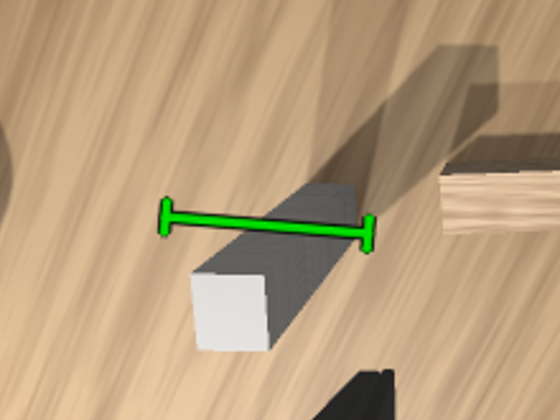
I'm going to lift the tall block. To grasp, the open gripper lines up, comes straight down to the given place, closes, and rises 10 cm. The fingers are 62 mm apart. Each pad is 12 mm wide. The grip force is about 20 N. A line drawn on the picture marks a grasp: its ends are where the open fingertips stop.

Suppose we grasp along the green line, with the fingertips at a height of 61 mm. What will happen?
It's held firmly, and lifts cleanly.
